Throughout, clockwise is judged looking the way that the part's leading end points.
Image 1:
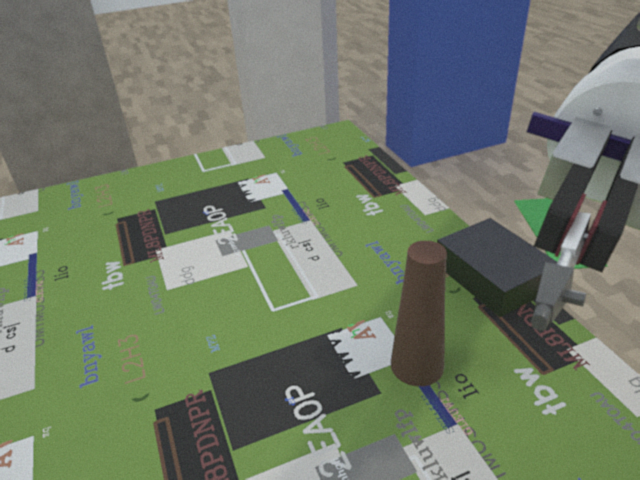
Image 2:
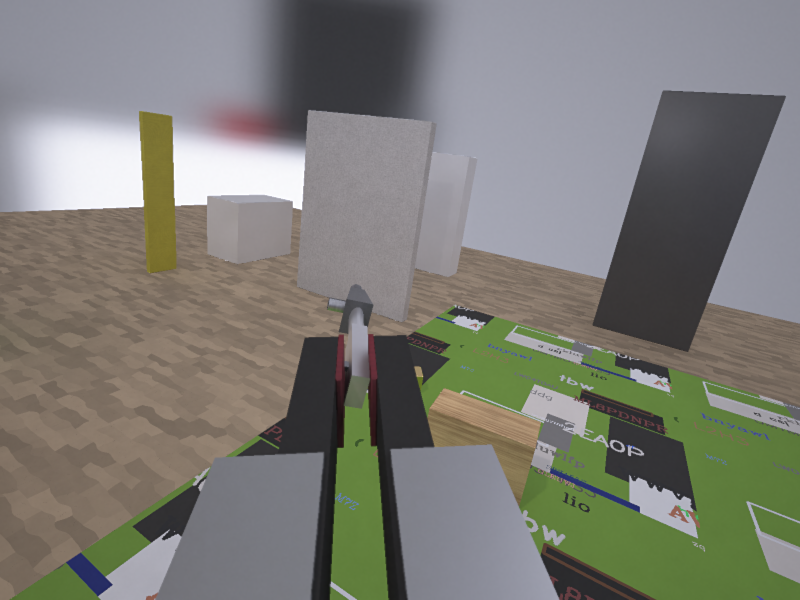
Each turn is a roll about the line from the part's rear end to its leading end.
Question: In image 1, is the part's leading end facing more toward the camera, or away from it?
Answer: toward
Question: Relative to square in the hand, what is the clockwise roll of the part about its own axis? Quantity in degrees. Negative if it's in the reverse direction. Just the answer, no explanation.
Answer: +13
